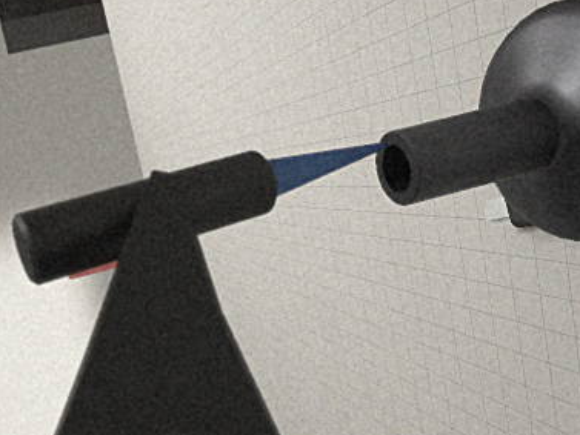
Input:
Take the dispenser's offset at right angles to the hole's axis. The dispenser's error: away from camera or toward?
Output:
Away from the camera.
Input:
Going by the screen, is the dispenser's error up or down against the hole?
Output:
The error is up on the screen.
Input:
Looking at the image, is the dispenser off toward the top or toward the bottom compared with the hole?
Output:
It's off toward the top of the image.
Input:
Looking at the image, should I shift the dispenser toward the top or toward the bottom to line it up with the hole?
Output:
Shift it toward the bottom of the image.
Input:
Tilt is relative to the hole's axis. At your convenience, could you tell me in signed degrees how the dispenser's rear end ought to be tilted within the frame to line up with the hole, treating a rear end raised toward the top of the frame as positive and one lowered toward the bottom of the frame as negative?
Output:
+2°
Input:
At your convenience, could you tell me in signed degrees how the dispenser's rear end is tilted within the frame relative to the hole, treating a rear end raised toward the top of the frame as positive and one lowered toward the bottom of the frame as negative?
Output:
-2°
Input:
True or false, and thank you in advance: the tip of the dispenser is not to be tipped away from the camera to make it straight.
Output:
True
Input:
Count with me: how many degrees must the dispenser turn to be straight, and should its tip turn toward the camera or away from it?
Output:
12 degrees, toward the camera.
